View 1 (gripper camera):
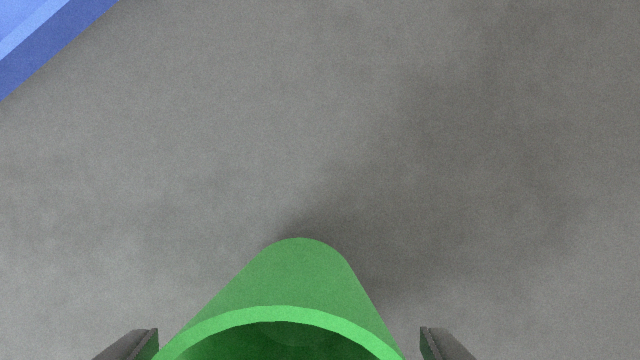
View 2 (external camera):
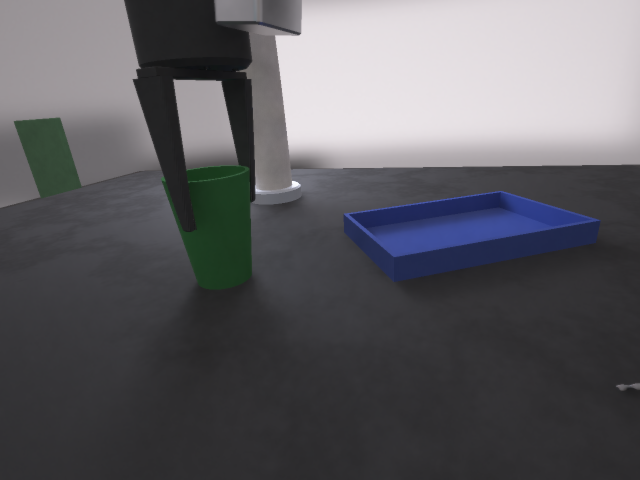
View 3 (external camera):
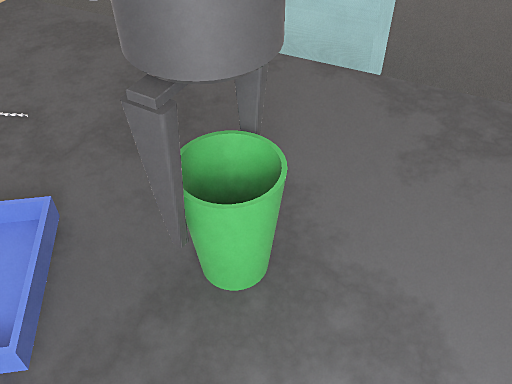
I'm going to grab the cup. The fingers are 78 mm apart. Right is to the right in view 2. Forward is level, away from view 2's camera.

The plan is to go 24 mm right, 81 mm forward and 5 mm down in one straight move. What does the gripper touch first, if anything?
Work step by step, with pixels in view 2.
Path of the gripper's tip: (223, 214) to (264, 195)
Height above the table: 63 mm to 58 mm
After 6 mm, a finger hits the cup at (186, 192).
Answer: The cup
